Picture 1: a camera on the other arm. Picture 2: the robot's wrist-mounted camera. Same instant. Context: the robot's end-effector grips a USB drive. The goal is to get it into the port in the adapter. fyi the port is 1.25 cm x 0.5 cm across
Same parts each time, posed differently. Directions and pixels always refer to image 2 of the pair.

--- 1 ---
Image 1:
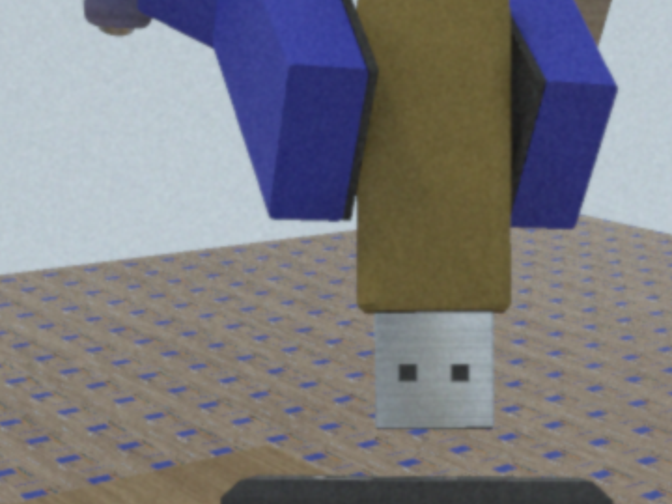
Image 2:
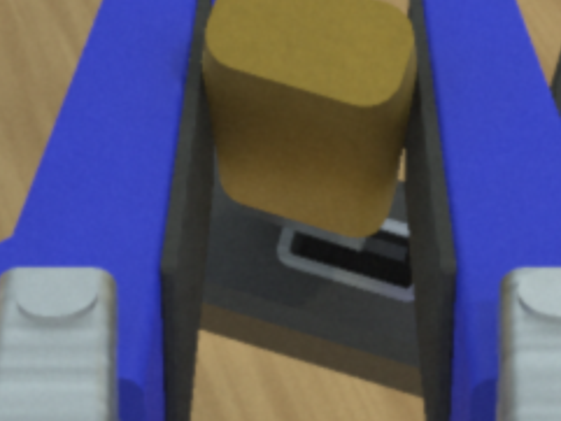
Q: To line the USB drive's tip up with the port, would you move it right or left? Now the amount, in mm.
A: 4.6 mm right

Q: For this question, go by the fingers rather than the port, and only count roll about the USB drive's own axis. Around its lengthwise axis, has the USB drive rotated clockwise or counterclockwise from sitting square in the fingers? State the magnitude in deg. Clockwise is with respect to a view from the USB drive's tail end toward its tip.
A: 17° clockwise

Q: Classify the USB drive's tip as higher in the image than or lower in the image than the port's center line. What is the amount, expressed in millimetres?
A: 2.4 mm higher
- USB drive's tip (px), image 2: (308, 210)
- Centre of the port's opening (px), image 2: (356, 247)
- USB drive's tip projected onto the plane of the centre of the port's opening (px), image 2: (309, 223)
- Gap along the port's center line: 5.1 mm

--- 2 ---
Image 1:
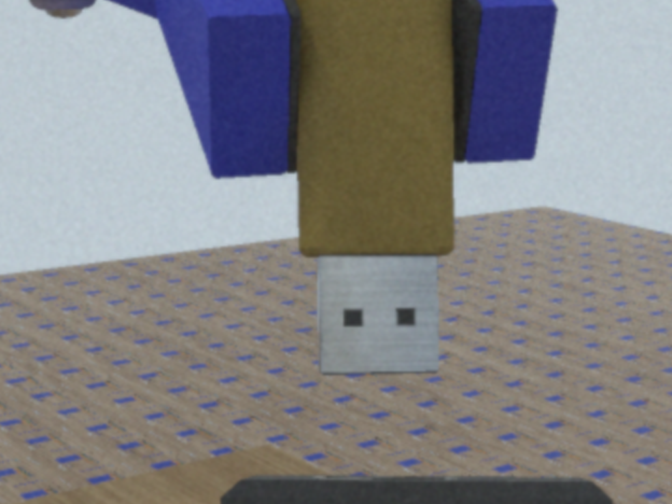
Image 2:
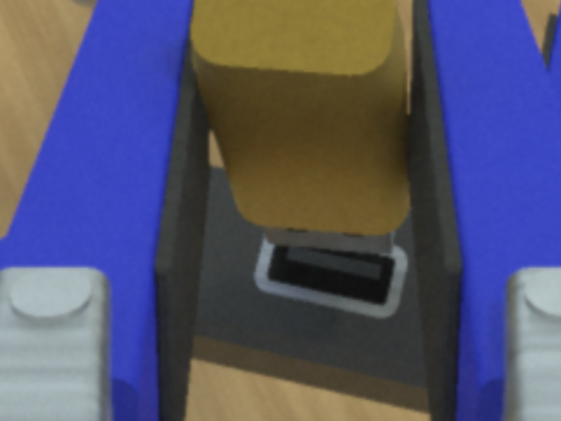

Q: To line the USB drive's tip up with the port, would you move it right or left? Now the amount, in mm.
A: 1.1 mm left

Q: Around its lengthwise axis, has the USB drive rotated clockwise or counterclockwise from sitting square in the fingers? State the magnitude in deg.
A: 6° clockwise

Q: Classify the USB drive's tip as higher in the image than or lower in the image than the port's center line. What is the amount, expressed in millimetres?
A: 1.5 mm higher
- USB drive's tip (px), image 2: (331, 227)
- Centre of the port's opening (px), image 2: (331, 269)
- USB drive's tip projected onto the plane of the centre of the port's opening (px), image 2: (341, 254)
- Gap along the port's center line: 10.7 mm

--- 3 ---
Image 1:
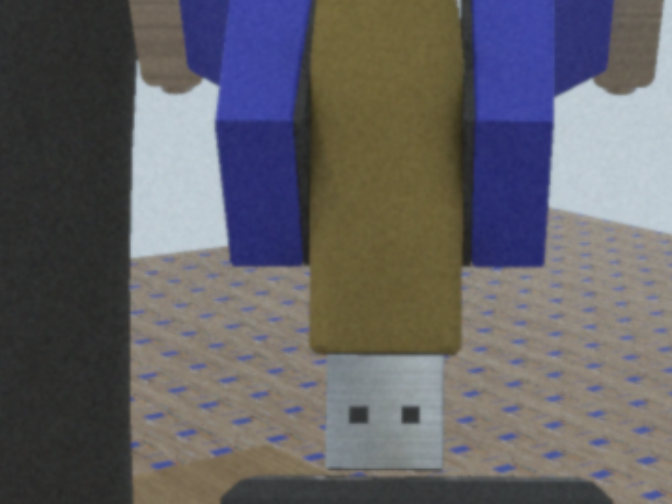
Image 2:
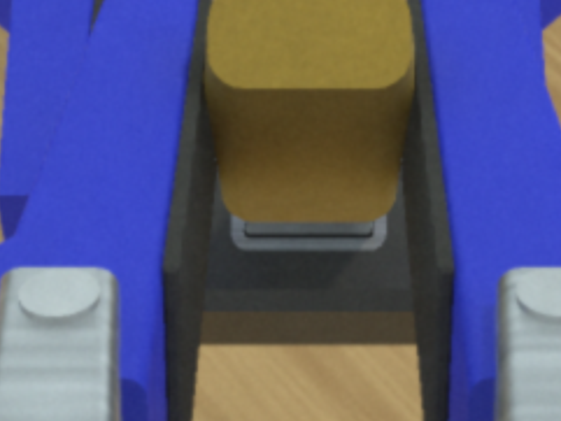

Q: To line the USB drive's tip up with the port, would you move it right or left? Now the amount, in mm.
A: 0.0 mm

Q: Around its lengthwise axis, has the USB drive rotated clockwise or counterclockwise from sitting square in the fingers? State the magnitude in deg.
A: 0°

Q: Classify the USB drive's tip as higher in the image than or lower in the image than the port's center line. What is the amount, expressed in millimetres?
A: 0.0 mm
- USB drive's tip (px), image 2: (308, 210)
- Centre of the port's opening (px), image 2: (309, 212)
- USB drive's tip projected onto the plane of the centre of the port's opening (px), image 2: (308, 213)
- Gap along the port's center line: 0.8 mm

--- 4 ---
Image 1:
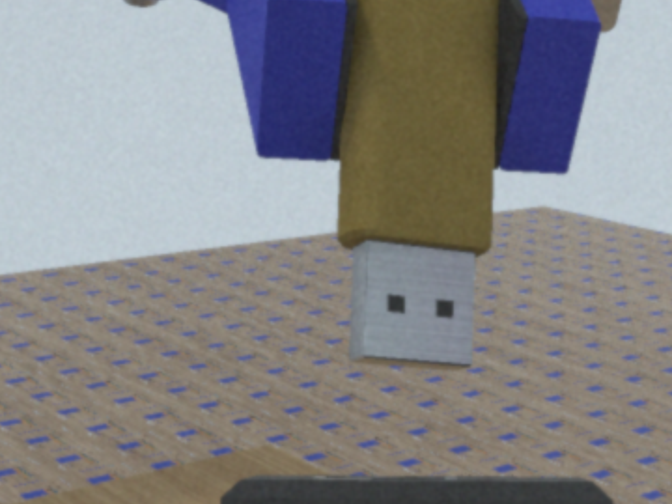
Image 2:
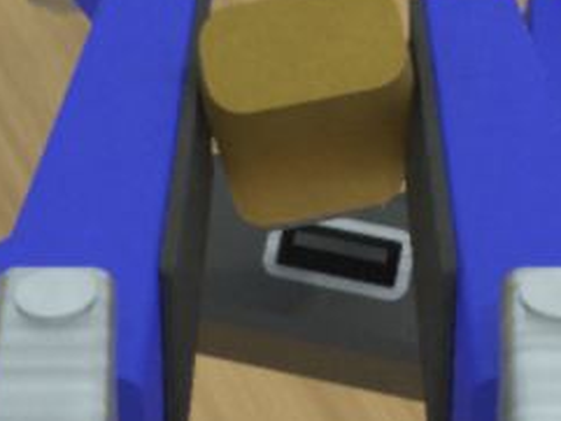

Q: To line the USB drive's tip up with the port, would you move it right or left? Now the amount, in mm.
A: 2.4 mm right

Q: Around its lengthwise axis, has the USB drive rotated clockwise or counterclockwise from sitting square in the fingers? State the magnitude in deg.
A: 11° counterclockwise

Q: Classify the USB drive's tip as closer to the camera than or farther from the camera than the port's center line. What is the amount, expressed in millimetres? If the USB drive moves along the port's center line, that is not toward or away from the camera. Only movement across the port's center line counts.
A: 1.8 mm farther
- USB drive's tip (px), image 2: (319, 199)
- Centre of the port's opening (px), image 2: (339, 253)
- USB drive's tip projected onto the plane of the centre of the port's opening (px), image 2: (317, 234)
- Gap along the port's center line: 11.7 mm
